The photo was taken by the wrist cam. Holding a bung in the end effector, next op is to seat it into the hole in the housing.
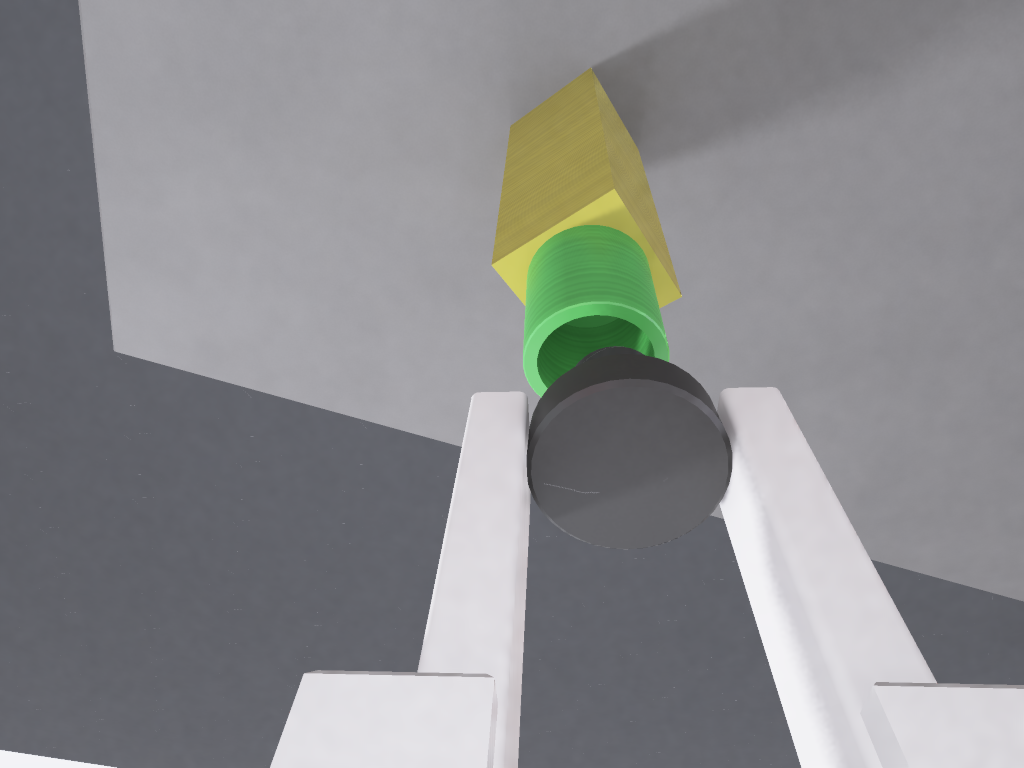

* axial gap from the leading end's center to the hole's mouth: 5 mm
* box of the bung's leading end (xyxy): [568, 346, 661, 428]
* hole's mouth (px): (595, 363)
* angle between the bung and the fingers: 7 degrees
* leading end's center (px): (614, 388)
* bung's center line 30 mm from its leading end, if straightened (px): (626, 491)
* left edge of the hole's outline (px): (537, 369)
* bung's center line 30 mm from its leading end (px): (626, 460)
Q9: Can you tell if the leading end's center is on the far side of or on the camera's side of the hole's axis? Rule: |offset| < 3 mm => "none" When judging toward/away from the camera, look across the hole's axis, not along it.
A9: far side
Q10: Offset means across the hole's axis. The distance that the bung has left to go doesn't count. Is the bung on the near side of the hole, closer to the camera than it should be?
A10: No
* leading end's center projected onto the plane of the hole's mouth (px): (612, 374)
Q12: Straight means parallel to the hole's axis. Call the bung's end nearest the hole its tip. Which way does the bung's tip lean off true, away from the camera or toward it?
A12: Away
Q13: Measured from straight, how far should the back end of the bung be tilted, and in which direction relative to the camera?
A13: 15°, away from the camera
